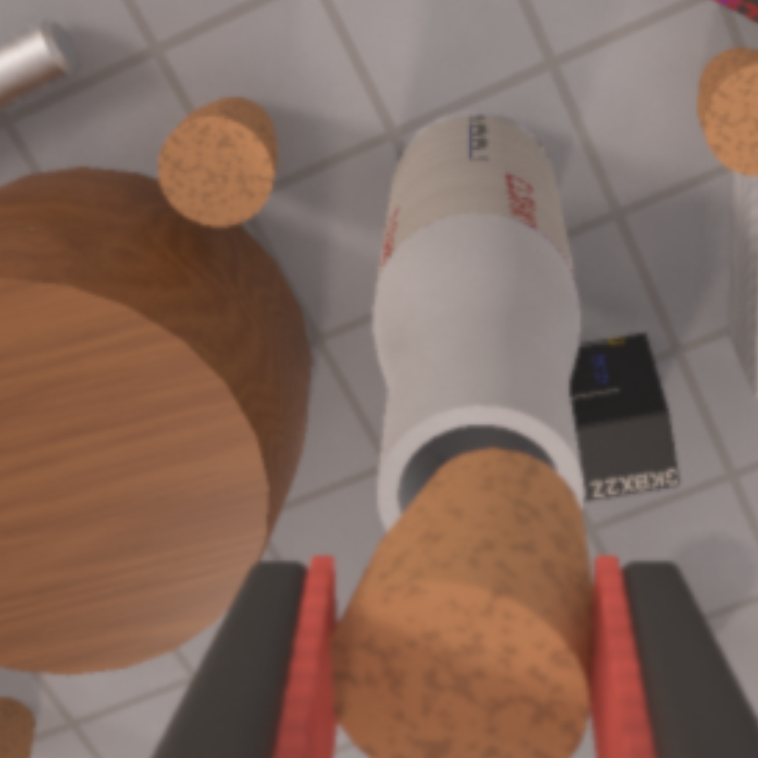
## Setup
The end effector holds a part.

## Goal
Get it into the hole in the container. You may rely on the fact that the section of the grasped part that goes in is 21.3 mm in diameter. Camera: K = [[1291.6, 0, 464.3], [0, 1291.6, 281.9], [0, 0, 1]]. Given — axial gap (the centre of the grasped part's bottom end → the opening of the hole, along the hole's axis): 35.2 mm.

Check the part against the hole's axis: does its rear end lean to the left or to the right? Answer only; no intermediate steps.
Left
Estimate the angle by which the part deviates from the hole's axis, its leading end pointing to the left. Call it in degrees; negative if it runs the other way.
-11
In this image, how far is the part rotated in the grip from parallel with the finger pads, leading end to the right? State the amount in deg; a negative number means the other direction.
+11
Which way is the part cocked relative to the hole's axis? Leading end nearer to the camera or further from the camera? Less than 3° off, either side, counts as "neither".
neither
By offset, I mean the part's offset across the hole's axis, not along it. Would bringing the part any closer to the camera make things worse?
Yes
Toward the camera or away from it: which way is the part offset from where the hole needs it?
Toward
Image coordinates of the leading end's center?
(502, 519)
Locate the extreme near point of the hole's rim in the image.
(477, 424)
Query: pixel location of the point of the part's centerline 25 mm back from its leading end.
(455, 688)
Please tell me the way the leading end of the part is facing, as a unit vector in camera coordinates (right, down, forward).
[0.18, -0.40, 0.90]
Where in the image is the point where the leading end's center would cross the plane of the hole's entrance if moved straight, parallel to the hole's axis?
(494, 360)
